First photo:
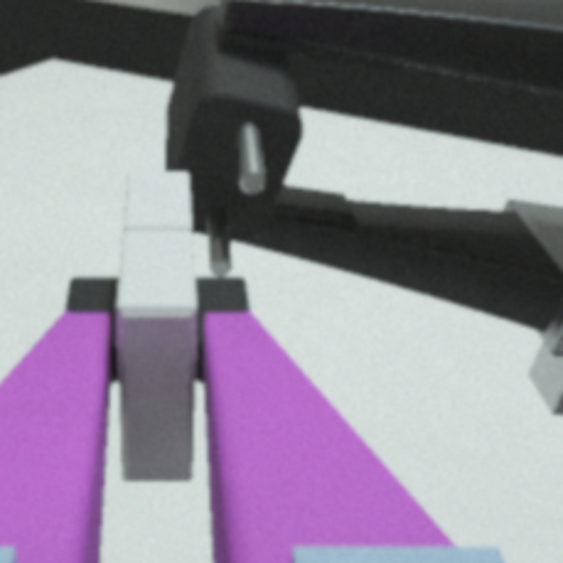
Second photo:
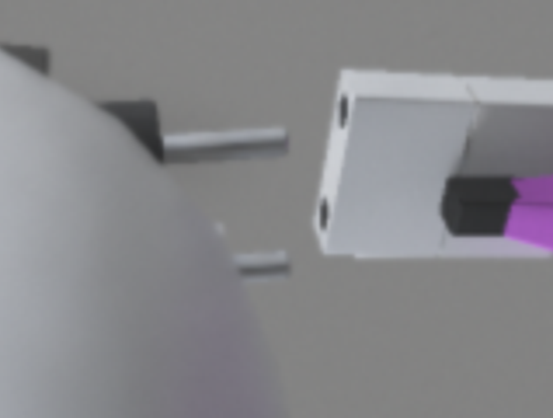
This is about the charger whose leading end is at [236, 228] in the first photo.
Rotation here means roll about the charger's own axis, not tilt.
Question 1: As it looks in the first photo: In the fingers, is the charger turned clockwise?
yes
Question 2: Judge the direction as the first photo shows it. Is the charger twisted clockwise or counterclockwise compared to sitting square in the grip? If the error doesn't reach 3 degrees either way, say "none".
clockwise
